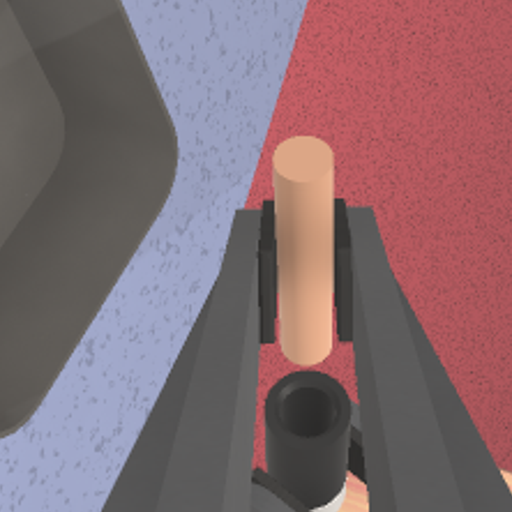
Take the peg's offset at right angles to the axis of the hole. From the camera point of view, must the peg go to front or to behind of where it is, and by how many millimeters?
To front, 4.7 mm

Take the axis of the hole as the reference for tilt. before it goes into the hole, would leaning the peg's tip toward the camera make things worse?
yes

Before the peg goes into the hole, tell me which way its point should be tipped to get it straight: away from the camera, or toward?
Away

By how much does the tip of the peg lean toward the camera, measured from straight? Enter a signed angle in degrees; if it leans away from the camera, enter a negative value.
2°
